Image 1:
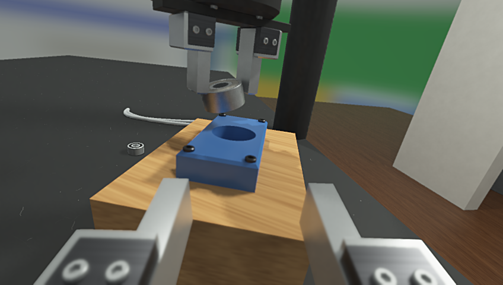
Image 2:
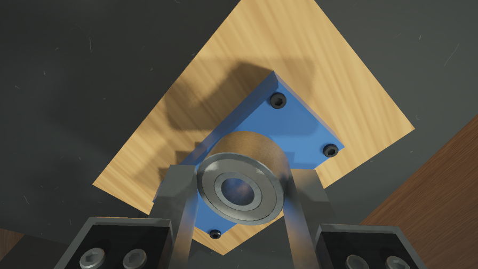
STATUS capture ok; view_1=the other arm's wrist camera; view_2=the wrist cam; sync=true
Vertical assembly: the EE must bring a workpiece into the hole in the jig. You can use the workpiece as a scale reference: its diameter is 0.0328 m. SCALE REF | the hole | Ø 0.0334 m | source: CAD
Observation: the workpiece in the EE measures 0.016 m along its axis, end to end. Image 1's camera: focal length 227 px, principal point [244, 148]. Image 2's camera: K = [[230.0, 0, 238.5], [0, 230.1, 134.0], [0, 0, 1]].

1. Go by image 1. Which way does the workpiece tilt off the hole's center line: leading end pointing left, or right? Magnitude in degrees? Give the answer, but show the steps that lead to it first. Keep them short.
Leading end at [224, 104]
10 mm back along its center line: [222, 92]
If it were straight, that would be at [225, 91]
The difference has a component of 3.5 px left
At about 1.29 px/mm, that's 3.5 / 1.29 = 2.7 mm
Its back end leans asin(2.7 / 10) = 16° that way, so its leading end points right
Answer: 16° right
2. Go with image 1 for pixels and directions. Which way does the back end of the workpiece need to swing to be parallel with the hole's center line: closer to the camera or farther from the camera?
farther
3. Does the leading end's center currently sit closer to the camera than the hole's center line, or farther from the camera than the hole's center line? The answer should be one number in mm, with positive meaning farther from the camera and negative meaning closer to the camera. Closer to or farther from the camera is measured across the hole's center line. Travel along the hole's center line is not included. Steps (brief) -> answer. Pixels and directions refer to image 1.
Image 1: leading end at [224, 104], hole at [234, 132]
Image 2: leading end at [249, 166], hole at [242, 178]
Let g be the gap along the axis, d the offset away from image 1's camera, and s the offset to the right in image 1
s ≈ -9.1 mm
In image 1 it looks 21.6 mm out along the axis: 0.94 g + 0.33 d + 0.01 s = 21.6
In image 2 it looks -4.9 mm out along the axis: 0.66 g - 0.63 d + 0.41 s = -4.9
Solving: g = 16.4 mm, d = 19.0 mm
Answer: 19.0
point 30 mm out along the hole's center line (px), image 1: [238, 92]
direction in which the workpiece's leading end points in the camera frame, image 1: [0.15, 0.84, 0.53]
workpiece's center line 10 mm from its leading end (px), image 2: [242, 182]
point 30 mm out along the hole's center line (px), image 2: [243, 229]
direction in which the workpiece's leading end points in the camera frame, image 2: [0.31, -0.46, 0.83]
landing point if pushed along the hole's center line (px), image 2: [248, 144]
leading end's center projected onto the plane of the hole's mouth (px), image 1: [223, 124]
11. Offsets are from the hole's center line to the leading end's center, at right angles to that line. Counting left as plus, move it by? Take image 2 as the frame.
3.3 mm
